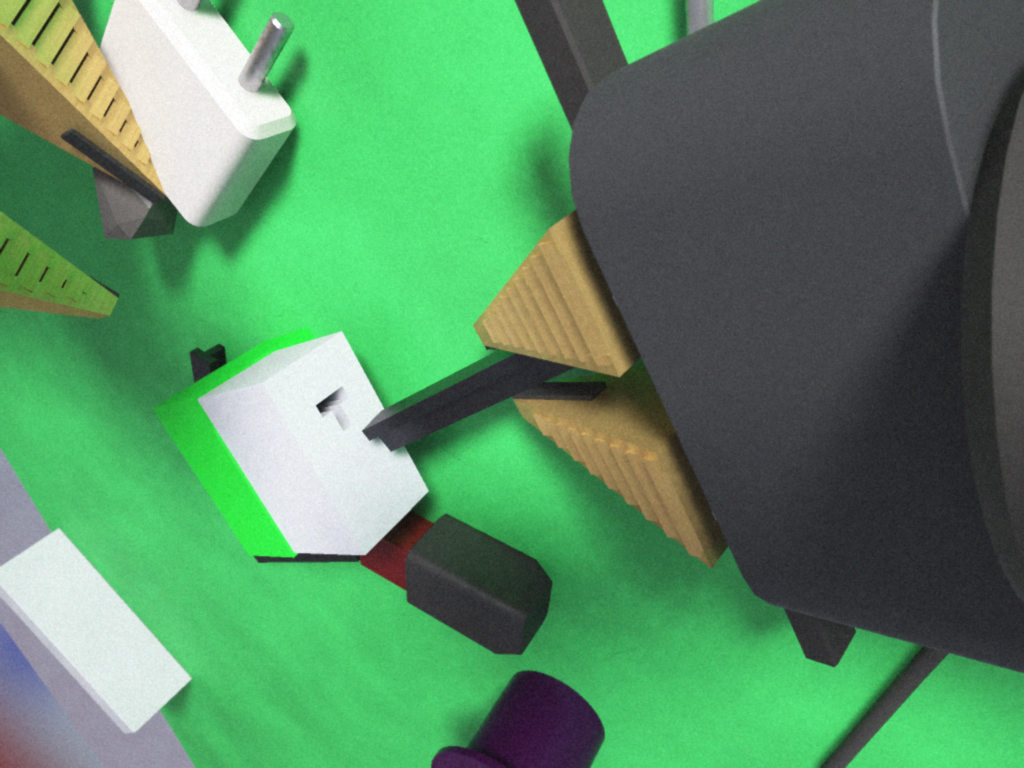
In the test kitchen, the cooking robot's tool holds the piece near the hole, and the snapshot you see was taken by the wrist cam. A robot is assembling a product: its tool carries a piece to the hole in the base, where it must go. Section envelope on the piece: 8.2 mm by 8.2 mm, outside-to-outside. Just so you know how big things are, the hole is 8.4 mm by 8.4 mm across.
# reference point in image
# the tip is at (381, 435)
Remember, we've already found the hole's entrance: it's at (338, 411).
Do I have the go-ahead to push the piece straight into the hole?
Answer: No. Tilt the piece's rear end 13° down in the image and 3° closer to the camera, pivoting on its tip. Roll it 4° clockwise, as seen from its rear end. Shift the piece 7 mm up in the image and 8 mm closer to the camera. Then push it straight in.

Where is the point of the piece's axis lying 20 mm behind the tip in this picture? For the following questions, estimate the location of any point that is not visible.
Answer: (442, 405)

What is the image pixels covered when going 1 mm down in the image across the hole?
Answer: 4.6

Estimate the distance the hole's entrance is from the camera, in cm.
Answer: 16.0 cm

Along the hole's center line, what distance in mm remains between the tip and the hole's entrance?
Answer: 3 mm

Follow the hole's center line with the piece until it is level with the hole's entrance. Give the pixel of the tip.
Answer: (373, 436)
